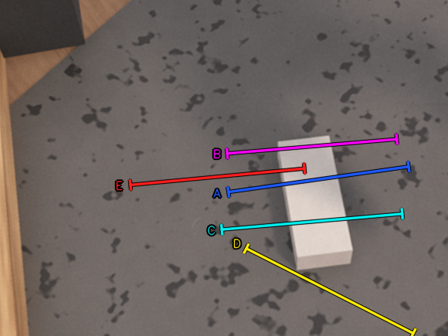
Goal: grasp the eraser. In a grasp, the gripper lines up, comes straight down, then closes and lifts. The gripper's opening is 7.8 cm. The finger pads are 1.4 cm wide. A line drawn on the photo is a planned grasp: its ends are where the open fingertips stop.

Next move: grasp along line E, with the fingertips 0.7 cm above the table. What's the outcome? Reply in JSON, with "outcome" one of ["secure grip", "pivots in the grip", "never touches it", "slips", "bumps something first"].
{"outcome": "bumps something first"}
